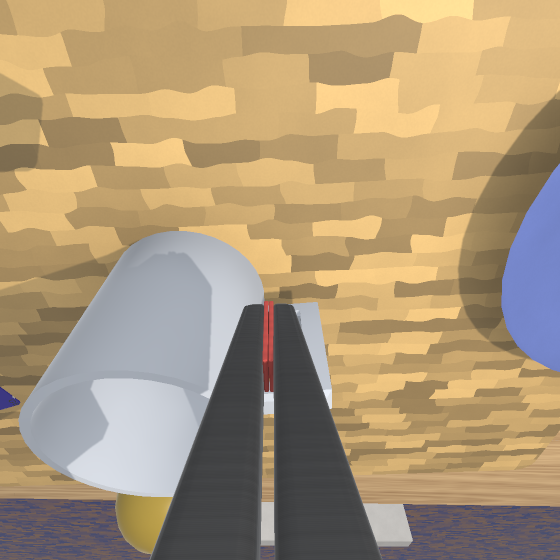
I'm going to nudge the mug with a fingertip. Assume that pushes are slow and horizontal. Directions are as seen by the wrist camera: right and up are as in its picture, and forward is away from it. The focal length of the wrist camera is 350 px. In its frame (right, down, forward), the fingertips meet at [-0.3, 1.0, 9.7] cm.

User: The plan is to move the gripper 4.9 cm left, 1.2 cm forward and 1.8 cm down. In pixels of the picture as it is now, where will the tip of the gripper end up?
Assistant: [114, 371]

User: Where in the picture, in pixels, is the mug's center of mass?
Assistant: [188, 343]

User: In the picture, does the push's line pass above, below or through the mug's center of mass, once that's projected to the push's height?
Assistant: Above it

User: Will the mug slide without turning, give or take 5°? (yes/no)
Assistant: no

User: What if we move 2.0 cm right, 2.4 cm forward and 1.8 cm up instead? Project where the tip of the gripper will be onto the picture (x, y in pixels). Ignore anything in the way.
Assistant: [330, 257]

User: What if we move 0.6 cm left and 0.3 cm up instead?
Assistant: [247, 305]
